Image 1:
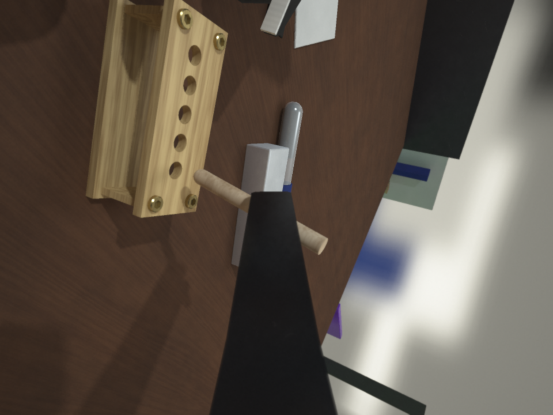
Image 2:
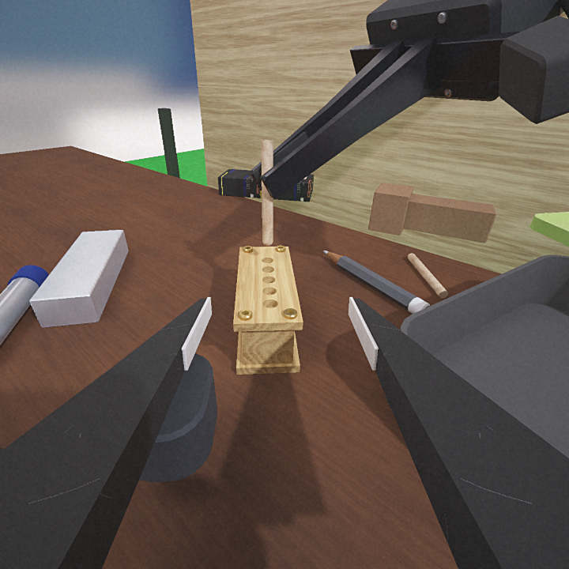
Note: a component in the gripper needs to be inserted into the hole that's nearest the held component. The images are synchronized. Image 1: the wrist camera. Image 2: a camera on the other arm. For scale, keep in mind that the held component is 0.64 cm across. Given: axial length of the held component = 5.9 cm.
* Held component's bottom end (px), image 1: [195, 173]
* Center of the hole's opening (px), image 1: [175, 170]
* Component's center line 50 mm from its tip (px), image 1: [300, 233]
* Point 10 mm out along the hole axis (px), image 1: [194, 176]
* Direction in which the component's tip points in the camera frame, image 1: [-0.81, -0.45, 0.36]
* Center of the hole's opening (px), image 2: [267, 260]
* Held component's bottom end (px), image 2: [267, 245]
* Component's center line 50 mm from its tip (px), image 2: [267, 158]
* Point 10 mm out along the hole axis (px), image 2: [267, 245]
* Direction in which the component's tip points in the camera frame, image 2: [-0.01, 0.94, 0.33]
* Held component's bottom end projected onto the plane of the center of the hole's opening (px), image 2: [267, 261]
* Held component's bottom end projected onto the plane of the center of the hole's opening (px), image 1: [175, 168]

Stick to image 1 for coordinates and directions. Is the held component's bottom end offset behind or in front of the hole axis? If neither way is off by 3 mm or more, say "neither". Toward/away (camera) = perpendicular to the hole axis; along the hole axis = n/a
neither

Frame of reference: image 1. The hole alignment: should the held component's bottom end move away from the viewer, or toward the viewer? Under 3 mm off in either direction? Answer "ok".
ok

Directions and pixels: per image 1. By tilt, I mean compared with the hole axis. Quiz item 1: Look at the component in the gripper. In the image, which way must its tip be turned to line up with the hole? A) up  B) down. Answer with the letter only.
B

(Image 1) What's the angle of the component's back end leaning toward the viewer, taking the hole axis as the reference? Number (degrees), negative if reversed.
-1.9

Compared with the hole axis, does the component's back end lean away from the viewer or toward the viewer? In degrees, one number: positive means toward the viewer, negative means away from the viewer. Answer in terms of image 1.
-1.9

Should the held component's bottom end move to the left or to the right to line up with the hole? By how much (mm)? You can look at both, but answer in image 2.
0 mm
